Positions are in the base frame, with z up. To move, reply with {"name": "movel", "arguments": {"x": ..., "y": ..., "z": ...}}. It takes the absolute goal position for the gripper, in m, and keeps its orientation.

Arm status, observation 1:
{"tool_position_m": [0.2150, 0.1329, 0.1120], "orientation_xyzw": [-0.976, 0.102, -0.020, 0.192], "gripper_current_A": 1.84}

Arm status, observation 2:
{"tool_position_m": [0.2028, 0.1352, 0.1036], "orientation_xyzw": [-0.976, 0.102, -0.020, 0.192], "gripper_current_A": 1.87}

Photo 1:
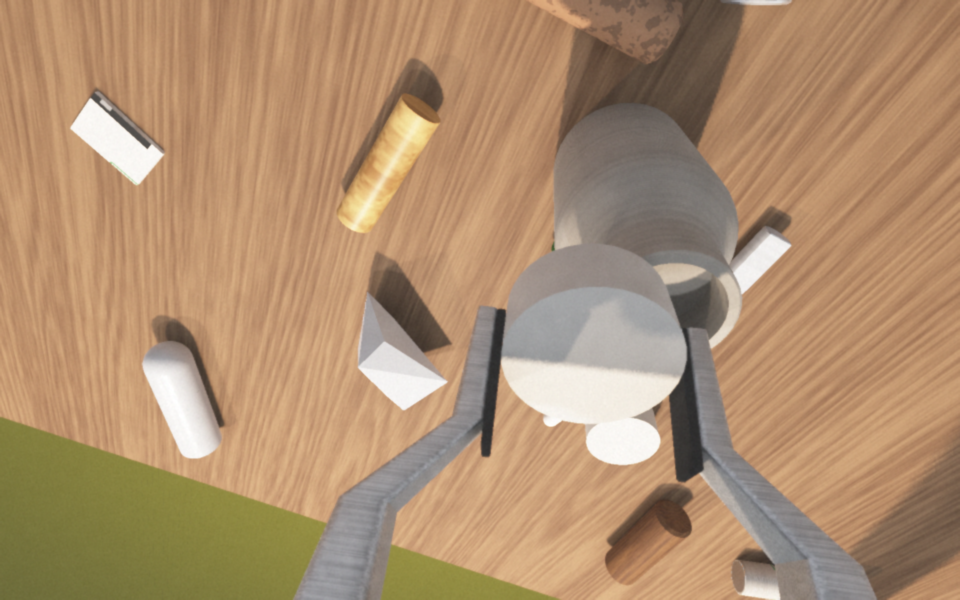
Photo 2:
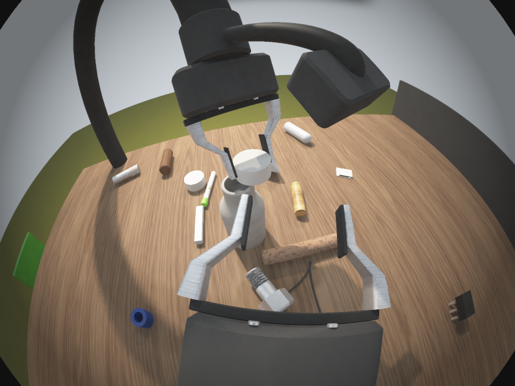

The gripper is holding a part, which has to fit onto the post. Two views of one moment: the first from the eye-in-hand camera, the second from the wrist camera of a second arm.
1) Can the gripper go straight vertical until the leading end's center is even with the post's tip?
{"name": "movel", "arguments": {"x": 0.2028, "y": 0.1352, "z": 0.1010}}
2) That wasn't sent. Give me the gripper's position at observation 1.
[0.2150, 0.1329, 0.1120]
